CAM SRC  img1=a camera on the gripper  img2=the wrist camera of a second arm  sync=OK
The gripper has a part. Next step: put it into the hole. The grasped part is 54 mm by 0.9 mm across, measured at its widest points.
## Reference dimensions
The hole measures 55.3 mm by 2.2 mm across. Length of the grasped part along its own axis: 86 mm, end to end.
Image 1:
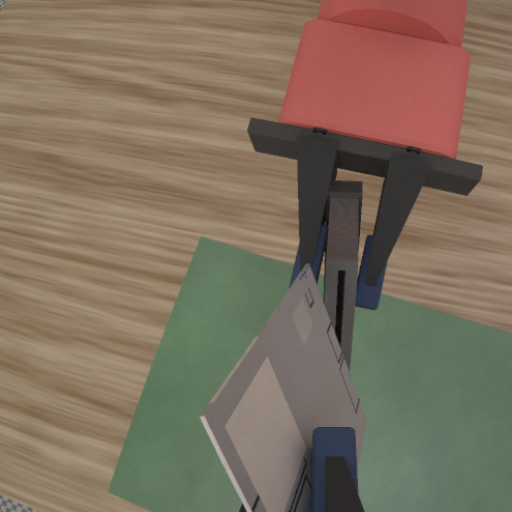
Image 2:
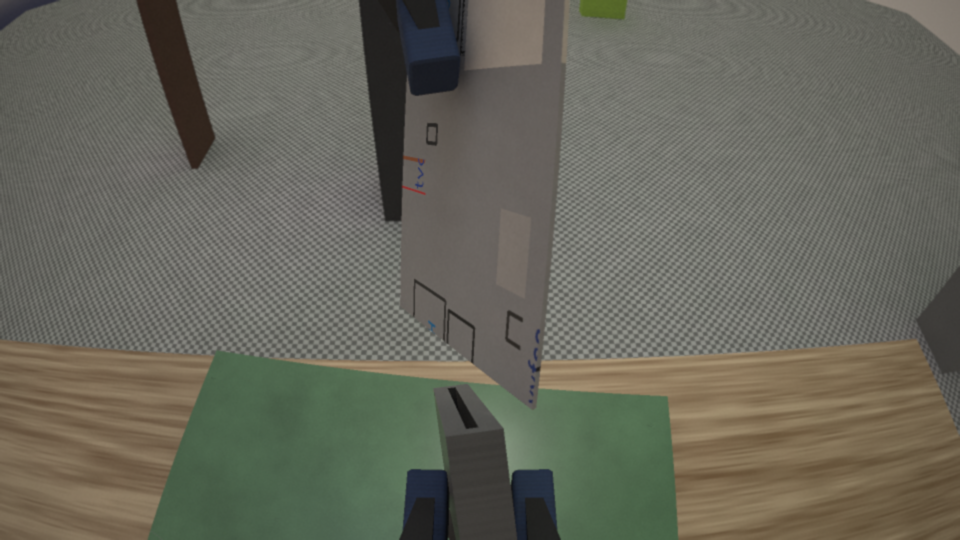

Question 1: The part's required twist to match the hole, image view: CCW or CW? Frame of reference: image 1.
CW
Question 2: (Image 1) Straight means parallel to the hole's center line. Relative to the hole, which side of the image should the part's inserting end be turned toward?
Left
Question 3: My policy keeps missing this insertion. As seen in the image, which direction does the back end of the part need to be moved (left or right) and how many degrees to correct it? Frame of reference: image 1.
Right, 7 degrees
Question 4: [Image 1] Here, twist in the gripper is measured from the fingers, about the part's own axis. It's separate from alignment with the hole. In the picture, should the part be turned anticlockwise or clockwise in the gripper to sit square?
clockwise
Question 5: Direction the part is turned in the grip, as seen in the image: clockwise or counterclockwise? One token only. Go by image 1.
counterclockwise
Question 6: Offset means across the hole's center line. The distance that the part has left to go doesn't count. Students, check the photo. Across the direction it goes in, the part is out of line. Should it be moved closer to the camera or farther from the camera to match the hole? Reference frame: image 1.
Farther
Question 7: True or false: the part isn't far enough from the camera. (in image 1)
True
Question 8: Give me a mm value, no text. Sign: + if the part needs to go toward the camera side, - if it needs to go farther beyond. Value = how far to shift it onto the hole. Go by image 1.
-8.6
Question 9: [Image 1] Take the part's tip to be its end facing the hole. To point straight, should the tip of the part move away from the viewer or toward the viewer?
toward
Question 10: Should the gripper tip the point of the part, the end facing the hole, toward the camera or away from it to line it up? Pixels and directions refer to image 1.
Toward the camera
